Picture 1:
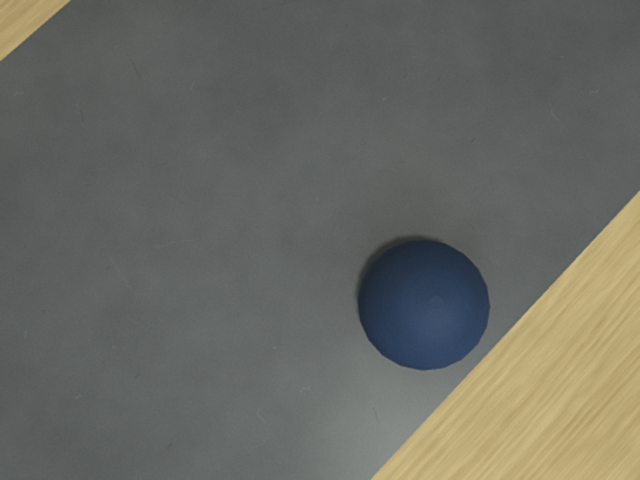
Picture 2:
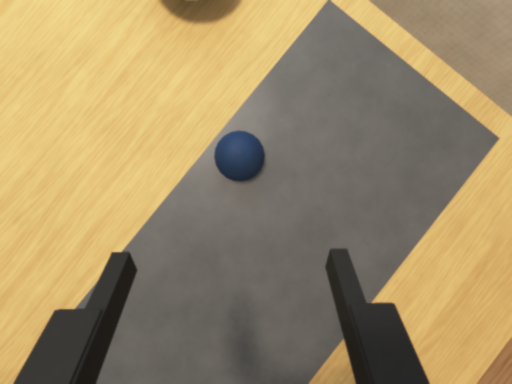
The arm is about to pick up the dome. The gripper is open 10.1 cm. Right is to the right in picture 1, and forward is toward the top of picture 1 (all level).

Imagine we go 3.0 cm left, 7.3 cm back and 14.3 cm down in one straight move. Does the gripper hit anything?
No.
